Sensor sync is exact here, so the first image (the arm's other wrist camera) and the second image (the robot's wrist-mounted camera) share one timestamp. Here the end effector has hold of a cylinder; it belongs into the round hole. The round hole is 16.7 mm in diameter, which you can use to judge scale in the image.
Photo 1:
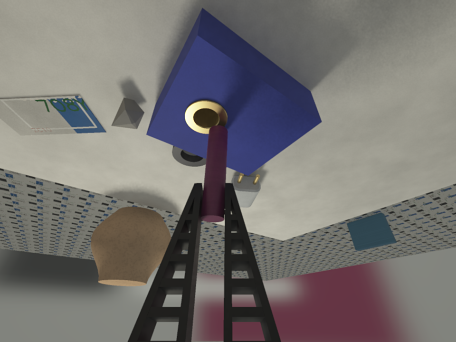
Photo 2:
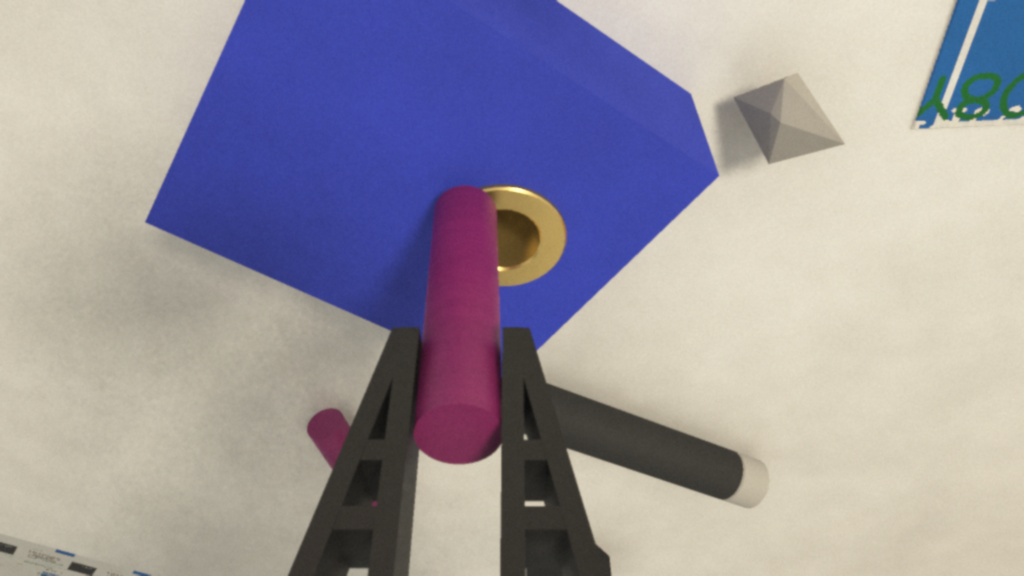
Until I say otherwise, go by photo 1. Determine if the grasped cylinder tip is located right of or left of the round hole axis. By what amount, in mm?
right, 8.7 mm
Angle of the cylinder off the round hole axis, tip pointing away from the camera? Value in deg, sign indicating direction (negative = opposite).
-5.8
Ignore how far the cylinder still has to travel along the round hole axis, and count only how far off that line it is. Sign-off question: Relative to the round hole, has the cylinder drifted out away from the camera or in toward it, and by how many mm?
Out away from the camera, 8.7 mm
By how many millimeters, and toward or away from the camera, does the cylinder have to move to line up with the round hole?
8.7 mm toward the camera.
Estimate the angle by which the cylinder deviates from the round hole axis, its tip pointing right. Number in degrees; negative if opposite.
1.3
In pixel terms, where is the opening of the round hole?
(206, 118)
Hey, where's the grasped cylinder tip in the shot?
(218, 131)
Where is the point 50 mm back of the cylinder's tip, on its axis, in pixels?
(213, 198)
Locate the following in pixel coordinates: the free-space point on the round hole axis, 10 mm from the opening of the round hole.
(205, 129)
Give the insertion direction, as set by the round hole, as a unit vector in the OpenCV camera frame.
[0.00, -0.82, 0.57]
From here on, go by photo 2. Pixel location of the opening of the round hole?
(502, 240)
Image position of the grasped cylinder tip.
(465, 212)
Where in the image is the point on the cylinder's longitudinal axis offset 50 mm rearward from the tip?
(460, 377)
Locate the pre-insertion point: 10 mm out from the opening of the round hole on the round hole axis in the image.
(502, 270)
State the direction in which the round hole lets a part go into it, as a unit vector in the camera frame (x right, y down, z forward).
[0.00, -0.68, 0.73]
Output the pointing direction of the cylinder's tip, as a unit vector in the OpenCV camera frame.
[-0.03, -0.61, 0.79]
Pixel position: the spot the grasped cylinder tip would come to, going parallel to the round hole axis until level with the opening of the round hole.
(465, 206)
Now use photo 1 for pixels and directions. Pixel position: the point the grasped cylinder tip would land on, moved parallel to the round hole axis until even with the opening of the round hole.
(218, 129)
